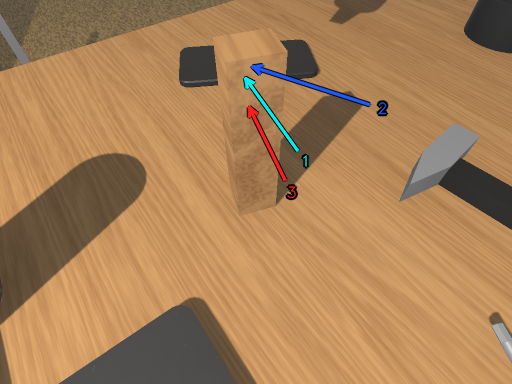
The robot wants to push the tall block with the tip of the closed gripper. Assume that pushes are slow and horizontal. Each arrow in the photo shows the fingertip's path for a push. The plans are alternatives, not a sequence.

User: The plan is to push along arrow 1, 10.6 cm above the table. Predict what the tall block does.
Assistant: It starts to tip over.

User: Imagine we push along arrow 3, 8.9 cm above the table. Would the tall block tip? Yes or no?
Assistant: Yes
